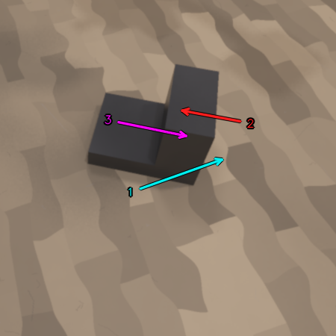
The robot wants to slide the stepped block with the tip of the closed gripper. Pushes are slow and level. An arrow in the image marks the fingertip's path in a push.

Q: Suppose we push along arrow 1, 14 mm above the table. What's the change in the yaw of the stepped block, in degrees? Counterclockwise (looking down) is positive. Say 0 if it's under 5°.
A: 29
